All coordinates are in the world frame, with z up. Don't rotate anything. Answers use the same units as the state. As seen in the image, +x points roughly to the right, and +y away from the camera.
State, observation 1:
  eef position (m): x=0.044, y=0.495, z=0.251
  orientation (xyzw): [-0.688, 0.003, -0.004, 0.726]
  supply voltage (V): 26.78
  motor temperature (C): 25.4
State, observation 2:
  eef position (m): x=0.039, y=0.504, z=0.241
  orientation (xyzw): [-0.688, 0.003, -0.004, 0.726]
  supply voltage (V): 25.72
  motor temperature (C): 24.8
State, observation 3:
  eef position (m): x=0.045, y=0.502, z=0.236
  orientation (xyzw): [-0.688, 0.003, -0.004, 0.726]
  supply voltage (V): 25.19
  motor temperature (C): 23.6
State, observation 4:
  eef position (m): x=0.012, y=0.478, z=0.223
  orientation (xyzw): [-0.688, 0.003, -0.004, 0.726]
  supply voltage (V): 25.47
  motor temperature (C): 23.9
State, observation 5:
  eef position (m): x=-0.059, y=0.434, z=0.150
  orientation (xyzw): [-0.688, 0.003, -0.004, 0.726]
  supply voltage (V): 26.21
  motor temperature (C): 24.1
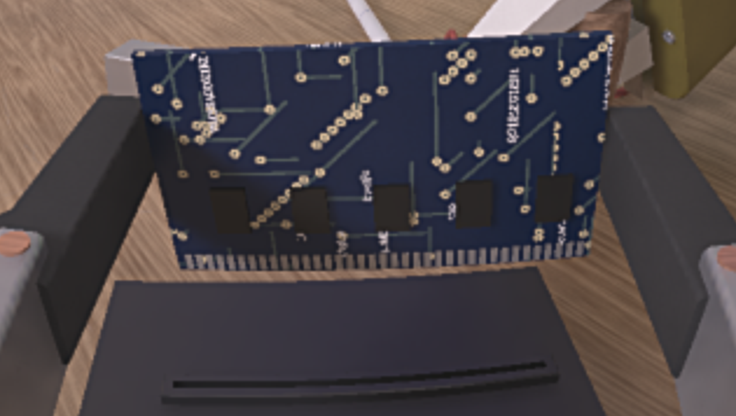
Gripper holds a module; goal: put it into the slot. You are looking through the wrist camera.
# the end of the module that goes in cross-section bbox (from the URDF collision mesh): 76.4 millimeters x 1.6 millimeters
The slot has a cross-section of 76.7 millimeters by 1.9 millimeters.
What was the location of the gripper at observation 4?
x=0.012, y=0.478, z=0.223

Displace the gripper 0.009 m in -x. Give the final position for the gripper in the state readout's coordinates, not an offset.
x=-0.068, y=0.434, z=0.150
